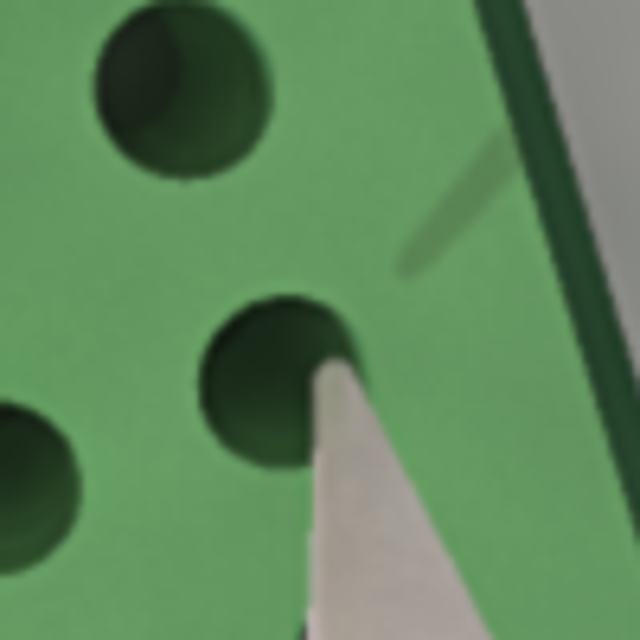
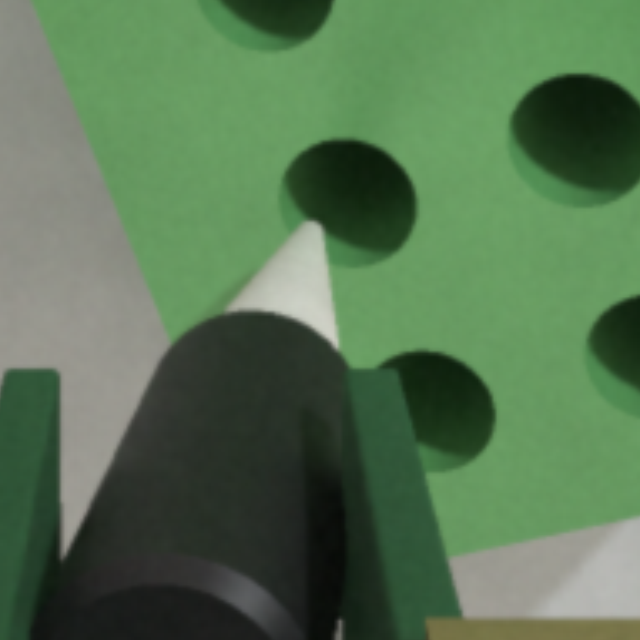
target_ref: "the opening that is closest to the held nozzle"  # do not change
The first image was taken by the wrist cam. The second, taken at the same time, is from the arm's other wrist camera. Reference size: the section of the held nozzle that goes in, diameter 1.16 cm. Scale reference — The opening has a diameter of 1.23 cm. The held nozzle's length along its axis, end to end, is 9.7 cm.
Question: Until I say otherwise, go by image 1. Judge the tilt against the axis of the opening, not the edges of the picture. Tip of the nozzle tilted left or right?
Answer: Right
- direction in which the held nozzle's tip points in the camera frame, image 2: [0.11, -0.10, 0.99]
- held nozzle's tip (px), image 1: (335, 376)
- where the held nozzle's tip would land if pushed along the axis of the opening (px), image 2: (317, 213)
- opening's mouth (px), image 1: (285, 383)
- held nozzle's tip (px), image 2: (309, 233)
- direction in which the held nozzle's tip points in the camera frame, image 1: [-0.11, -0.39, 0.91]
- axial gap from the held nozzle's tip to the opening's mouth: 4.3 mm
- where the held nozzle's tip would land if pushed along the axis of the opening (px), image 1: (324, 366)
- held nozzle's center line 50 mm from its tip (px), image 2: (259, 402)
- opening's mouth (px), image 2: (347, 203)
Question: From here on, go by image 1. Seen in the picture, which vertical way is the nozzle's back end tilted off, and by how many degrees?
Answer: Down, 12°
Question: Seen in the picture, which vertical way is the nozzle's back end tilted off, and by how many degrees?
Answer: Down, 12°
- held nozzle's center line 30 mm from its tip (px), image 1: (378, 568)
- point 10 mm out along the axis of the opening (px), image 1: (310, 407)
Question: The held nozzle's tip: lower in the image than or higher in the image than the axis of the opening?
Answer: higher
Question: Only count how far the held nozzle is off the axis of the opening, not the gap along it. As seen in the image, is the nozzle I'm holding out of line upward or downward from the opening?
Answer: upward
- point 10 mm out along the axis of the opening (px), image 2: (330, 251)
